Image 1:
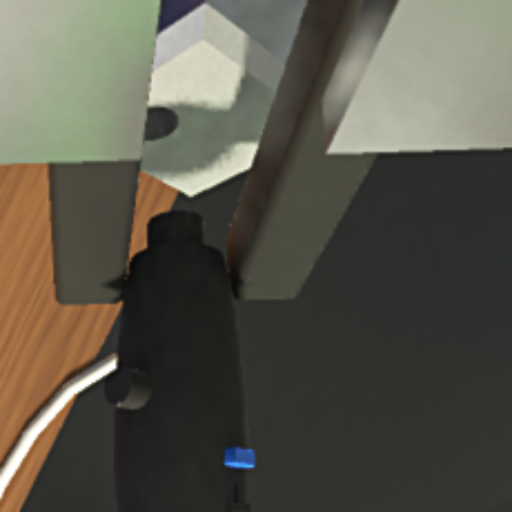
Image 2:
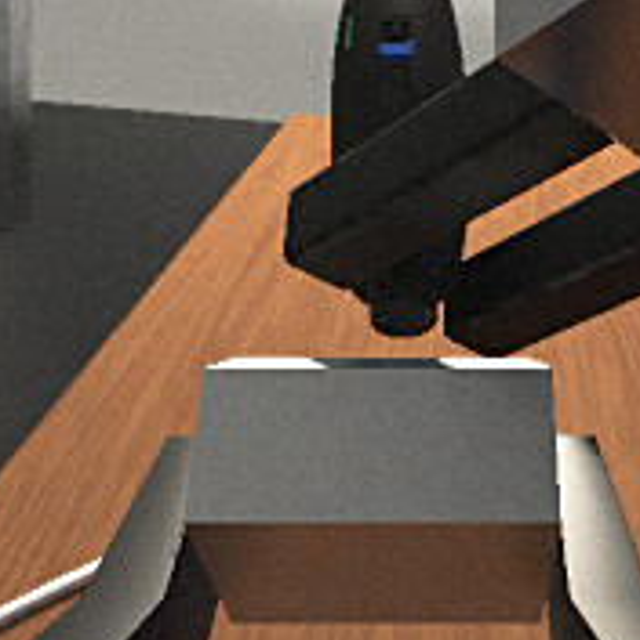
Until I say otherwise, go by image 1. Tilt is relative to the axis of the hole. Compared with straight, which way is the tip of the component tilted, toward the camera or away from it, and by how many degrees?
Toward the camera, 4°

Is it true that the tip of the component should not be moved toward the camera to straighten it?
Yes

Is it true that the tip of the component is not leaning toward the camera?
No

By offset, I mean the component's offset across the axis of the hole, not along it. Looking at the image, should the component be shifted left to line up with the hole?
Yes

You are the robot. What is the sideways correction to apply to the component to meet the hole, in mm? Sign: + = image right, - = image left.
-3 mm

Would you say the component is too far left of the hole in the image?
No

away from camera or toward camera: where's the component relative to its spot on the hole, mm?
away from camera, 3 mm

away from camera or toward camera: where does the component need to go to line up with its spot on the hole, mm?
toward camera, 3 mm

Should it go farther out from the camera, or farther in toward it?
Farther in toward the camera, 3 mm.
